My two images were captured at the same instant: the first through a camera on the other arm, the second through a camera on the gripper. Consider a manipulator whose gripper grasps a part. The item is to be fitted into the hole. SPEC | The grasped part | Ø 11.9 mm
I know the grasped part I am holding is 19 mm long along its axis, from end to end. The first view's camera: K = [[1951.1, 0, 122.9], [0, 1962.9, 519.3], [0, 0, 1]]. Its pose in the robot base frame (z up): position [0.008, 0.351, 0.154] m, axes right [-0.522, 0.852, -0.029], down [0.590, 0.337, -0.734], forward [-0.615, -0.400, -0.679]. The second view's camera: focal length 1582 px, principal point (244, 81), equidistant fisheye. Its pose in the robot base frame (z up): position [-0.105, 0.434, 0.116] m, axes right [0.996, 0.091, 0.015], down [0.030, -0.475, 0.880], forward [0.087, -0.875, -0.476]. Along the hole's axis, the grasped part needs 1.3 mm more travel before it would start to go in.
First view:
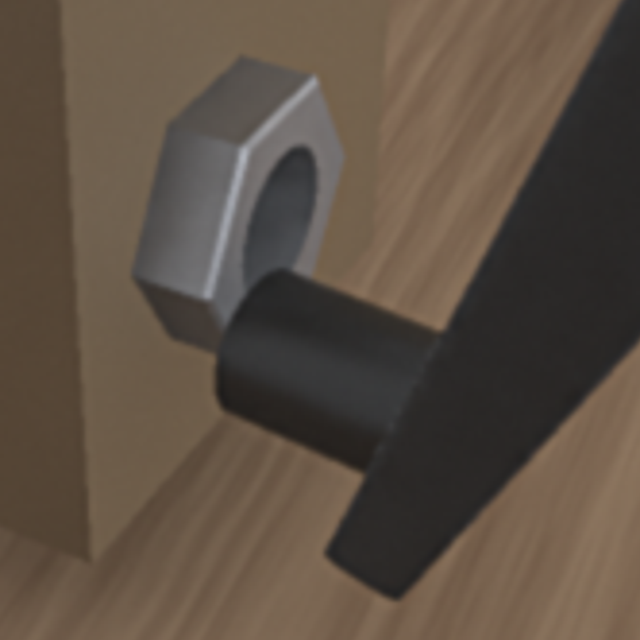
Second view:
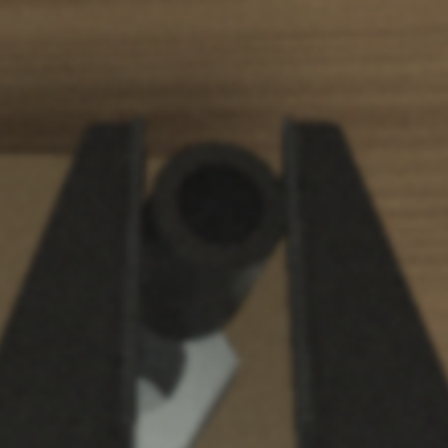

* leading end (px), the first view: (259, 342)
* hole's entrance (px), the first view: (280, 223)
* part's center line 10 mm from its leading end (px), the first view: (370, 390)
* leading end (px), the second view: (182, 282)
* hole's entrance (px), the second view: (121, 355)
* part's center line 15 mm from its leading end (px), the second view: (212, 221)
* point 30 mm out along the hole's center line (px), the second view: (129, 229)
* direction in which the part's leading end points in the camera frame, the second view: [-0.20, 0.46, 0.86]
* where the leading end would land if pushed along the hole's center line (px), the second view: (181, 287)
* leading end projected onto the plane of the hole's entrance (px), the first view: (243, 336)

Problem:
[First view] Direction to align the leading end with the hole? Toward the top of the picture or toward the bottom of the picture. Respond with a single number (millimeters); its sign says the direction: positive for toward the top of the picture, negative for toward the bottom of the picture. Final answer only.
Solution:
8.9

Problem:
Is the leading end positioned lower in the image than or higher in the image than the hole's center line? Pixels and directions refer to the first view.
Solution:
lower

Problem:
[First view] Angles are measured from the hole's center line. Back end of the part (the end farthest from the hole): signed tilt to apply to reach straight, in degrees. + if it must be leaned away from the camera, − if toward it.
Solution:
5°

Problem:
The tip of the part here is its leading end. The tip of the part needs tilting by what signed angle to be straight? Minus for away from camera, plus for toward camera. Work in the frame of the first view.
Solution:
+5°
